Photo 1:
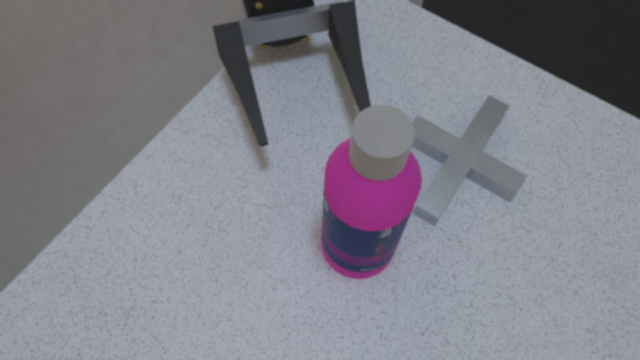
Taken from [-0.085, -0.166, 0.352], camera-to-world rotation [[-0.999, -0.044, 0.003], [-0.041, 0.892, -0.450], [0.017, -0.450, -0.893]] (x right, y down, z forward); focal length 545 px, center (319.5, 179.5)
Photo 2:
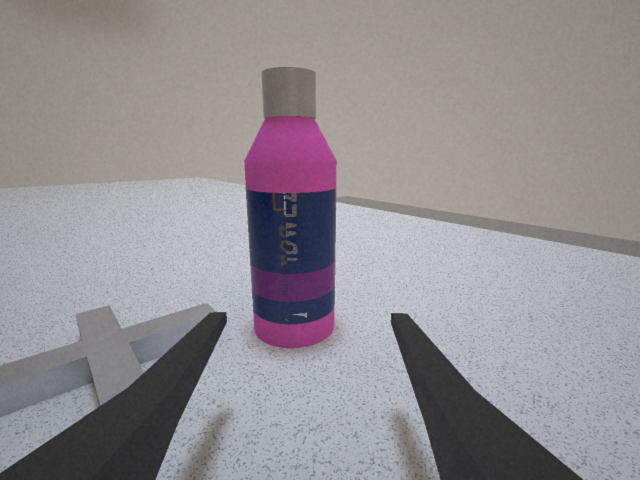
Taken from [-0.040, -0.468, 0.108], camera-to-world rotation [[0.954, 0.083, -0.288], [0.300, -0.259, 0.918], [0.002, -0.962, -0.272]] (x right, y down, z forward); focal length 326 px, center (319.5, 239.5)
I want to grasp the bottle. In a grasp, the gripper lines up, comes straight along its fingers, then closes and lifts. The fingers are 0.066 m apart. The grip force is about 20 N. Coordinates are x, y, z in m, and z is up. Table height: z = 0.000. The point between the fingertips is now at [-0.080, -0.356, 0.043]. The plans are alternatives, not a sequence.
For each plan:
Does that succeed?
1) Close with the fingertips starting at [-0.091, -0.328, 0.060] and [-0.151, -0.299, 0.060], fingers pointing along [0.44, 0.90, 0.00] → No.
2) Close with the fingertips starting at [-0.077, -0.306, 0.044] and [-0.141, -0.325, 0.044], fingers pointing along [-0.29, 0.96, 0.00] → No.
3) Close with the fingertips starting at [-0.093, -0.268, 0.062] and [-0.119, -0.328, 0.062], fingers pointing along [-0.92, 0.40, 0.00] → Yes.
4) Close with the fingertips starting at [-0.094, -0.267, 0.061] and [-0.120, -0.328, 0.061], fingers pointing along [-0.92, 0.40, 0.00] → Yes.
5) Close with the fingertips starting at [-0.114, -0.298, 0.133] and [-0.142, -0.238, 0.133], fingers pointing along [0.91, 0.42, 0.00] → No.
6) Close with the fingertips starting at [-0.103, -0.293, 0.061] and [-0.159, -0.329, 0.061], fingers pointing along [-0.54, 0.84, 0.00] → No.
